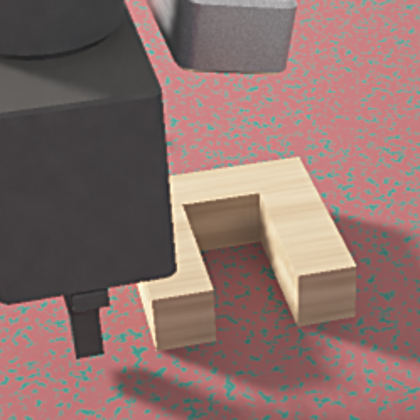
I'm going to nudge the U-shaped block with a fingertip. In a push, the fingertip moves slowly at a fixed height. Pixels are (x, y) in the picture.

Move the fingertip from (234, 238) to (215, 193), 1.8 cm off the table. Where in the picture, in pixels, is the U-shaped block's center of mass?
(229, 241)

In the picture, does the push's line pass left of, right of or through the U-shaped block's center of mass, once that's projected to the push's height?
Through it

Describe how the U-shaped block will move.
It slides along with almost no turn.
